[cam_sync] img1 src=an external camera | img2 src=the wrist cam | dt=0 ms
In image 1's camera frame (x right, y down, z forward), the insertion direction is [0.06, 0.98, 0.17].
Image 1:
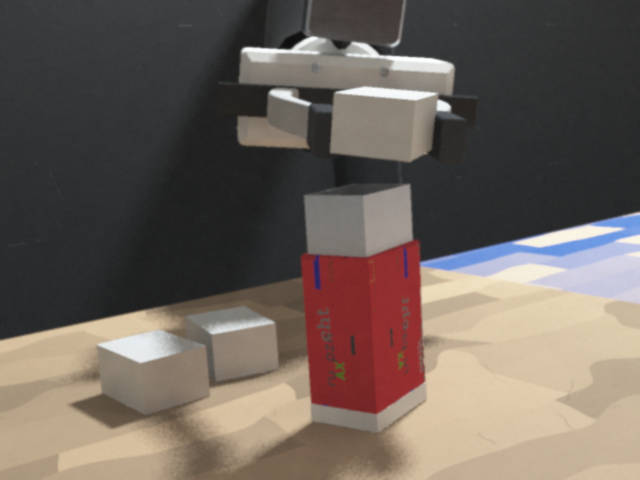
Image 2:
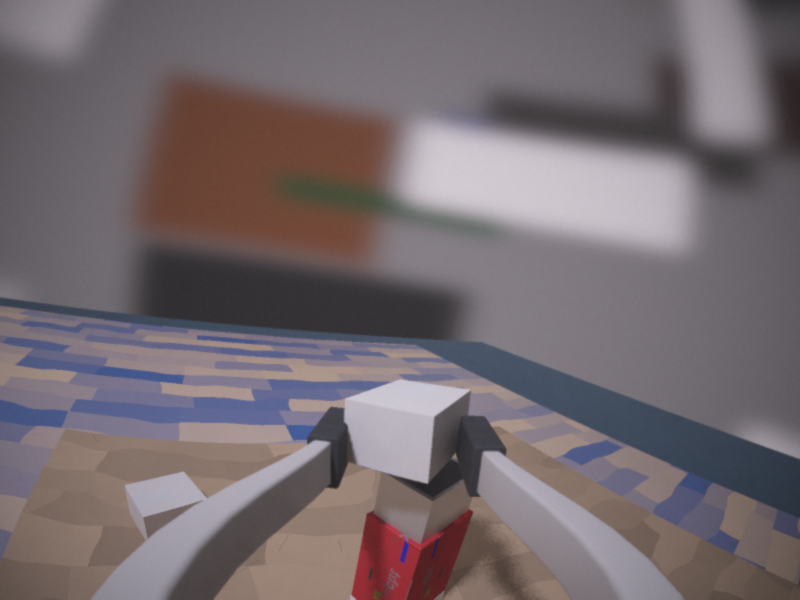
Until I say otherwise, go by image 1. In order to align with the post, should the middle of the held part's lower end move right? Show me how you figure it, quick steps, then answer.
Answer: Lower end at [383, 151], post at [358, 189]
Gap along the axis ≈ 12.3 mm
Pushed straight on, it lands at [385, 184]
Its miss has a component of 27.5 px right
Scale that way ≈ 2.75 px/mm
Offset = 27.5 / 2.75 = 10.0 mm
=> No
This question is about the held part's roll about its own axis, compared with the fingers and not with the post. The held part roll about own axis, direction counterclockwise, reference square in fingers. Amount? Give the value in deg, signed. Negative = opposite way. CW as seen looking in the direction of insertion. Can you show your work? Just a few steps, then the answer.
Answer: Across its lower end, its midline runs from [346, 147] to [422, 155]
Square in the fingers, that would run from [344, 149] to [422, 153]
So it's rolled about 24° clockwise
=> -24
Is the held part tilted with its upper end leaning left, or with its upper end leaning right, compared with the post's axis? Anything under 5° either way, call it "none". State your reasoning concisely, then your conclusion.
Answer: Lower end at [383, 151]
20 mm back along its center line: [388, 96]
If it were straight, that would be at [381, 96]
The difference has a component of 7.1 px right
At about 2.76 px/mm, that's 7.1 / 2.76 = 2.6 mm
Its upper end leans asin(2.6 / 20) = 7° that way, so its lower end points left
=> Right
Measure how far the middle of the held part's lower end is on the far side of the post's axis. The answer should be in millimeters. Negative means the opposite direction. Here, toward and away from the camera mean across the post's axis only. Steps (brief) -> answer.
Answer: Image 1: lower end at [383, 151], post at [358, 189]
Image 2: lower end at [409, 452], post at [433, 471]
Let g be the gap along the axis, d the offset away from image 1's camera, and s the offset to the right in image 1
s ≈ 10.0 mm
In image 1 it looks 13.6 mm out along the axis: 0.99 g + 0.11 d = 13.6
In image 2 it looks 4.6 mm out along the axis: 0.87 g - 0.5 d - 0.01 s = 4.6
Solving: g = 12.4 mm, d = 12.2 mm
=> 12.2
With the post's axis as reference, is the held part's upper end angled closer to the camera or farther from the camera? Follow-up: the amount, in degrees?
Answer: Closer, 4°
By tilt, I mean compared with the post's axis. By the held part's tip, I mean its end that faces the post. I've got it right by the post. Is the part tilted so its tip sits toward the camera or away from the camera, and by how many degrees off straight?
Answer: Tip away from the camera, 4°
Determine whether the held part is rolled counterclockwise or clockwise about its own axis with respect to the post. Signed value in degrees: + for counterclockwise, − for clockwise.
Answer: 15
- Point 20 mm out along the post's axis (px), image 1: [355, 133]
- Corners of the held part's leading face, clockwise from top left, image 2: [343, 460], [396, 429], [465, 442], [427, 484]
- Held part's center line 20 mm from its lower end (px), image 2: [413, 398]
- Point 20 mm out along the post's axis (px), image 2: [444, 426]
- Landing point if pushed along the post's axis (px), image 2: [403, 481]
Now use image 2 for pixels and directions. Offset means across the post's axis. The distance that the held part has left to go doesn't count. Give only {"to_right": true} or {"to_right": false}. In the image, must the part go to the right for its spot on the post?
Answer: {"to_right": true}
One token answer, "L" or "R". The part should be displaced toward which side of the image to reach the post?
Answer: R
